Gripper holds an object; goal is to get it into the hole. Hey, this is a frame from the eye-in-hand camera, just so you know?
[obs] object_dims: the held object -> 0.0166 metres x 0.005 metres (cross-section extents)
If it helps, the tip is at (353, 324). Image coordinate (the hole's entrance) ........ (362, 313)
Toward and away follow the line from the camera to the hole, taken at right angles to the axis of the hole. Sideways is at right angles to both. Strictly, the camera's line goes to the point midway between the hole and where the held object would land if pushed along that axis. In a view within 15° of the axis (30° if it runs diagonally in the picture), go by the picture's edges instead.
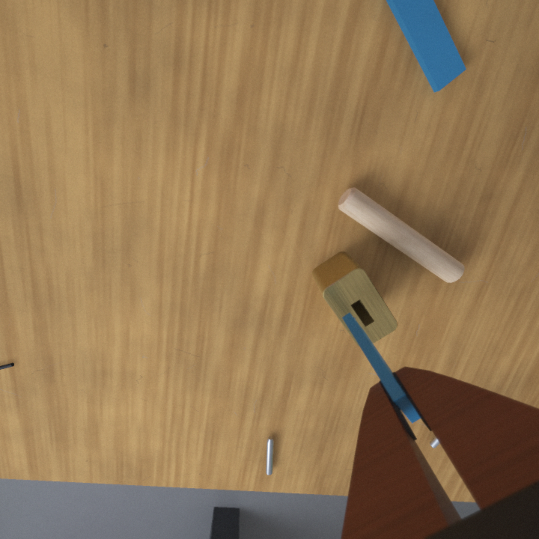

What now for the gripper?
Swing the object's back end 5.5° toward the camera, pivoting on its tip. Roll it 2.6° clockwise, as seen from its back end. Move the object 7.8 mm right and 5.5 mm away from the camera. Then guide it straight in.
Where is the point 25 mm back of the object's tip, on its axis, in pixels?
(372, 353)
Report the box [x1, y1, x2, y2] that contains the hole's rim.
[350, 299, 374, 326]
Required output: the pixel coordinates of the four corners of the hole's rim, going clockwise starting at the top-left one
(350, 305), (360, 299), (374, 321), (365, 326)
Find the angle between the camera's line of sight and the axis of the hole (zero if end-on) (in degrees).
33.8
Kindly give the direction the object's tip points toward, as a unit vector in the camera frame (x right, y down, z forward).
[-0.12, -0.42, 0.90]
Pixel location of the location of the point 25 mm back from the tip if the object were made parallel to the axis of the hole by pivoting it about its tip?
(369, 350)
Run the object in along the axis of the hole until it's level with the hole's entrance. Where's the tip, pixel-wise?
(346, 313)
